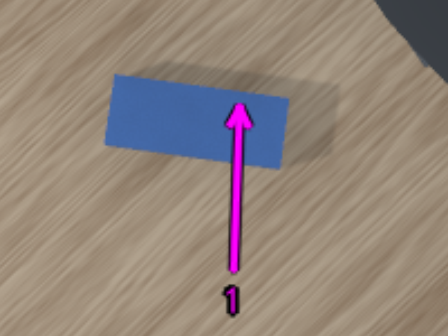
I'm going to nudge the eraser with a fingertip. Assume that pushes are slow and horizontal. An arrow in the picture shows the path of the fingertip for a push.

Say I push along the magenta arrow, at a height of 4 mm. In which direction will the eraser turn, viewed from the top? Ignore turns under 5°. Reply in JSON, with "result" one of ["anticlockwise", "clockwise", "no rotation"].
{"result": "anticlockwise"}

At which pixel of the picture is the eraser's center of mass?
[197, 122]

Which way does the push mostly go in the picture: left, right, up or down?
up

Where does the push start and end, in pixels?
From [233, 269] to [239, 107]
